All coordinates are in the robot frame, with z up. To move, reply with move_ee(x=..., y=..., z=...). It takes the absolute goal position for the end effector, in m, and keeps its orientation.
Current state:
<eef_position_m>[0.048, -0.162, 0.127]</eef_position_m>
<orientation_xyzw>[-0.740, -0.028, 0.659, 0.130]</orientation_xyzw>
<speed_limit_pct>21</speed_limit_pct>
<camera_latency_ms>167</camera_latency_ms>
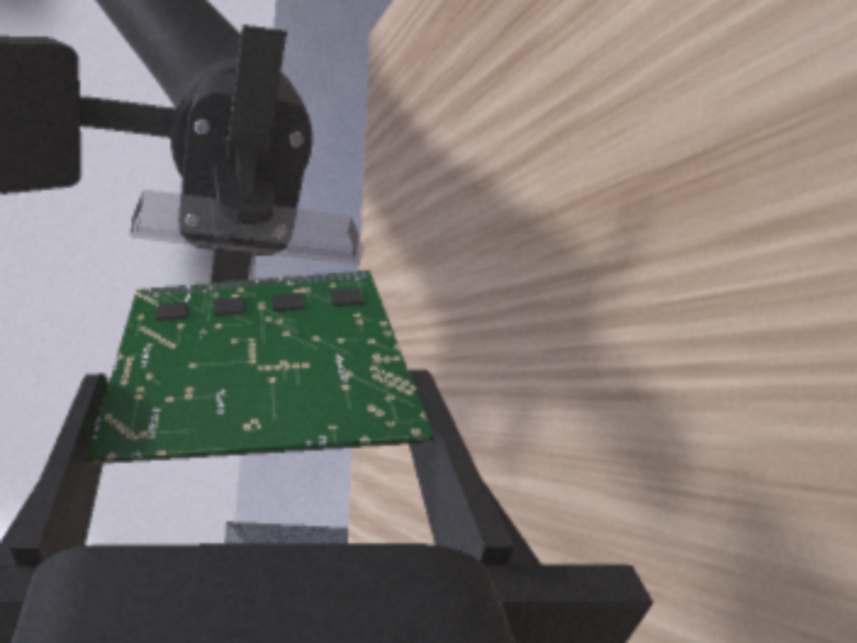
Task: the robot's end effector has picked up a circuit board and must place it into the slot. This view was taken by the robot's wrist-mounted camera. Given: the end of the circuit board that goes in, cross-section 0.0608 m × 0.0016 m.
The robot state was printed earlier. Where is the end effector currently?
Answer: [0.048, -0.162, 0.127]
